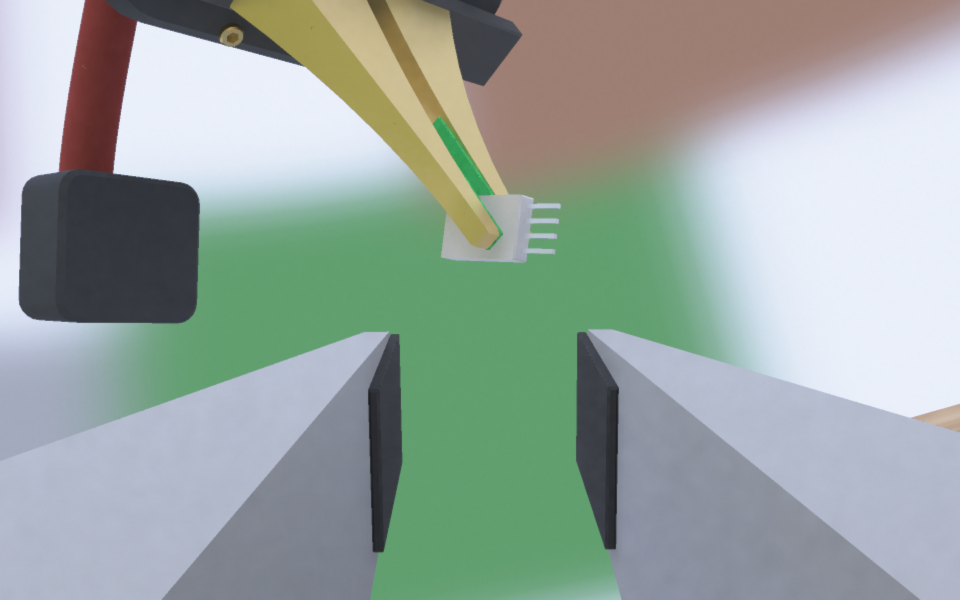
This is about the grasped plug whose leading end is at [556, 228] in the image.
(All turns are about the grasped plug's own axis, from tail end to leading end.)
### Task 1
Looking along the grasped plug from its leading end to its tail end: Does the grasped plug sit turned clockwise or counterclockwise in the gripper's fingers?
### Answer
Clockwise
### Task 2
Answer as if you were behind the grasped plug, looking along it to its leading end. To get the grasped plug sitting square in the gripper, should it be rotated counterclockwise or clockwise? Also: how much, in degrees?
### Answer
Clockwise, 4.8°
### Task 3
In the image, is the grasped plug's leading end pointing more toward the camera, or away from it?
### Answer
Toward
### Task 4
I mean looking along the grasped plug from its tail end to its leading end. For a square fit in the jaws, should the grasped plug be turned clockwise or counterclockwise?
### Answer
Clockwise
